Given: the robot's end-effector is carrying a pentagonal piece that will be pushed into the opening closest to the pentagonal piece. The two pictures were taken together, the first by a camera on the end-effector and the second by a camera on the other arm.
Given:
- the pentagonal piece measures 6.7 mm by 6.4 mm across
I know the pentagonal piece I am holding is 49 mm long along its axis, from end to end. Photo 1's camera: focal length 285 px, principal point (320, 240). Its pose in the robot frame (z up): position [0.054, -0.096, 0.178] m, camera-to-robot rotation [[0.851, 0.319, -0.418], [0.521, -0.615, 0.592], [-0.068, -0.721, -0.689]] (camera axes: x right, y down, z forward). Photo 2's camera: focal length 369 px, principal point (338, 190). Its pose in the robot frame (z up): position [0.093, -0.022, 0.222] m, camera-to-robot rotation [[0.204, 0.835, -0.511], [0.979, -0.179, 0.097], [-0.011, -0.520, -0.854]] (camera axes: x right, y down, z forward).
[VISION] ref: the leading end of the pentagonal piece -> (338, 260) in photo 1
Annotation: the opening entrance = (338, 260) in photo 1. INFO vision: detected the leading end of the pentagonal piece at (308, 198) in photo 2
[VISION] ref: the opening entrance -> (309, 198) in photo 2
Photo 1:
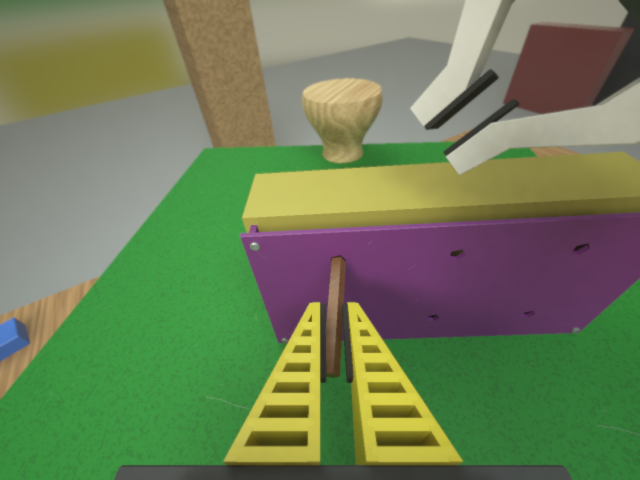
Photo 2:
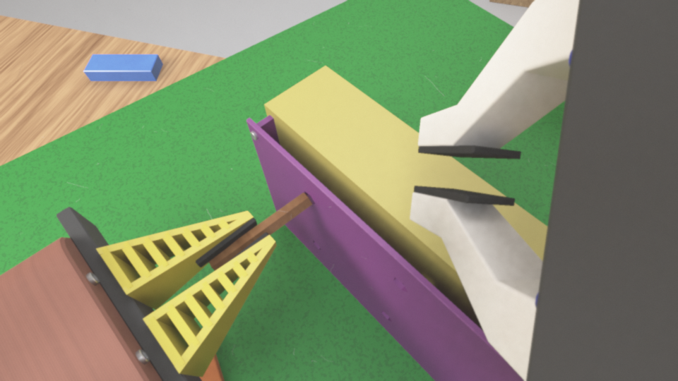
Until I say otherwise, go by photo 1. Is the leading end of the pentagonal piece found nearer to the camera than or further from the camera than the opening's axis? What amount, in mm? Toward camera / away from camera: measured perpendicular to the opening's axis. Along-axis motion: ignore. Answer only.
0.6 mm nearer
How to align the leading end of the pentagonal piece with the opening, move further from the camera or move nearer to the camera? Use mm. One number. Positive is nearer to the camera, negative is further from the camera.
-0.6
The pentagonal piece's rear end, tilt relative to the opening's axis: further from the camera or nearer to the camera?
further
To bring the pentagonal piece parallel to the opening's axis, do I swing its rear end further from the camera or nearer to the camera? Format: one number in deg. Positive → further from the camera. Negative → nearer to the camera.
-7
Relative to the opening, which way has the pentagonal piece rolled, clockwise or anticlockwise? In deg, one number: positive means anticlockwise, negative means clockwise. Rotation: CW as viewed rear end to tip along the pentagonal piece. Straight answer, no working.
-4
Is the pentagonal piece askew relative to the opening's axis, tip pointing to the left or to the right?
right
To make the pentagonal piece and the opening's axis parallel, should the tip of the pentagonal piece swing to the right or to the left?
left
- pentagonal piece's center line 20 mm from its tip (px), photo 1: (335, 300)
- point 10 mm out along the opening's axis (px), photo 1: (339, 277)
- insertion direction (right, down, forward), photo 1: [0.00, -0.69, 0.72]
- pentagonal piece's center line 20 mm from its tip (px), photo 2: (271, 225)
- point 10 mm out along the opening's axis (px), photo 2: (292, 211)
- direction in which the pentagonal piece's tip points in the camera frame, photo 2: [0.79, -0.58, 0.20]
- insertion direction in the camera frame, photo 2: [0.73, -0.59, 0.35]
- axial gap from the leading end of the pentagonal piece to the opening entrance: 0.7 mm
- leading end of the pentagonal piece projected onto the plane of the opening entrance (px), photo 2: (309, 197)
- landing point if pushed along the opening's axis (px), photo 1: (338, 259)
